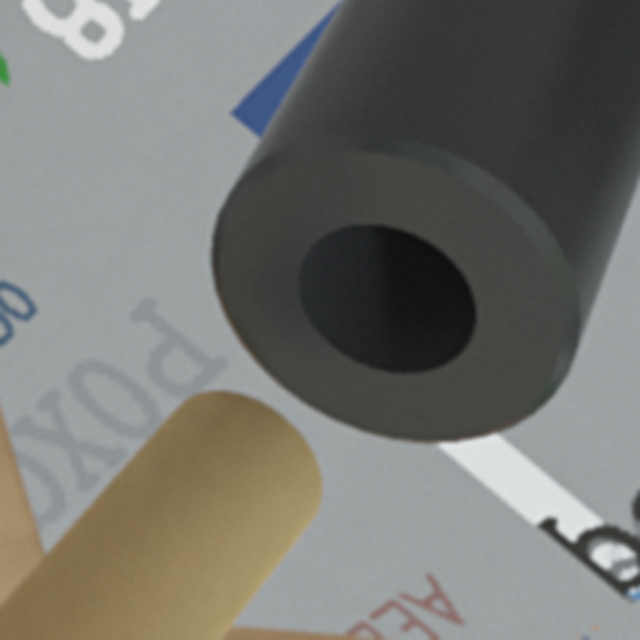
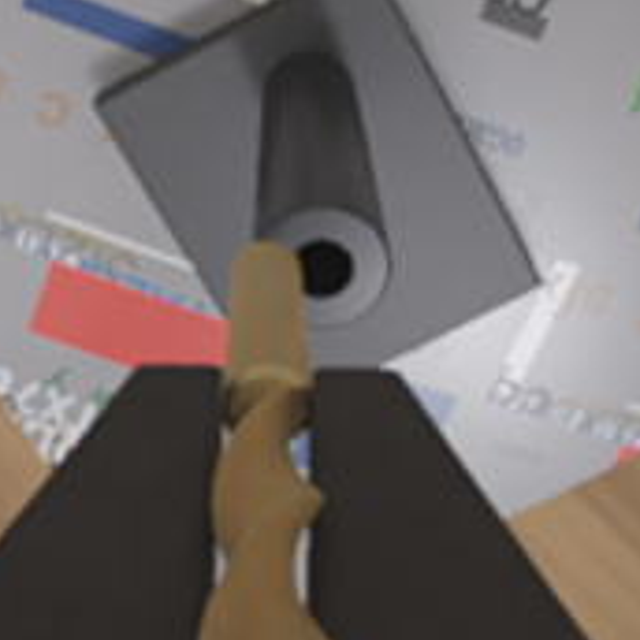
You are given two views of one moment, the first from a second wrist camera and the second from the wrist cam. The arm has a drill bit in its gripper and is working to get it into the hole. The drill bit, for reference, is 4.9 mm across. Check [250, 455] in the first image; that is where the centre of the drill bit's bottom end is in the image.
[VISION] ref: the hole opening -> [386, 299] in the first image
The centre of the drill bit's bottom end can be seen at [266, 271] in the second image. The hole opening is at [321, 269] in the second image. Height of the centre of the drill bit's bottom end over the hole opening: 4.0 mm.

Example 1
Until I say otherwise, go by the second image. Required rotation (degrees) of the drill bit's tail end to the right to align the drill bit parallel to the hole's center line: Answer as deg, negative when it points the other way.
-1.3

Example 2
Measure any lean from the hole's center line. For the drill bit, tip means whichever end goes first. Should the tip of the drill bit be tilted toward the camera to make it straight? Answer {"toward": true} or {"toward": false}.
{"toward": true}

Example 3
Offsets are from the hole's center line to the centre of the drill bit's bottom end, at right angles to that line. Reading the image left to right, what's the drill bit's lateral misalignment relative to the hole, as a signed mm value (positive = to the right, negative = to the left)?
-4.2 mm

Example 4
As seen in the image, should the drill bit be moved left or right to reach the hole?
Right

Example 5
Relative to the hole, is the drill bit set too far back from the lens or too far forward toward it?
Too far forward toward the lens, 1.9 mm.

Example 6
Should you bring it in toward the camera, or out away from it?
Out away from it

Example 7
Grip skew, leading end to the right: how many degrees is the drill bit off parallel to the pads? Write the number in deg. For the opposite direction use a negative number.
-0.9
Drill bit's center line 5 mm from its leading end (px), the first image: [173, 548]
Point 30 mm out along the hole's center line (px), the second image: [336, 502]
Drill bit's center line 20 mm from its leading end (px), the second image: [267, 374]
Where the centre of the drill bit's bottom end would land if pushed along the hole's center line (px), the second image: [266, 248]
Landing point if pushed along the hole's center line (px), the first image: [289, 376]

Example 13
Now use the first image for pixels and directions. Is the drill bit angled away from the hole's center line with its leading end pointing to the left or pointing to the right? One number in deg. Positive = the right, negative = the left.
8.3

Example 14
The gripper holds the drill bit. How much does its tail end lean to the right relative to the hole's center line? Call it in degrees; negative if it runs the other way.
-8.3
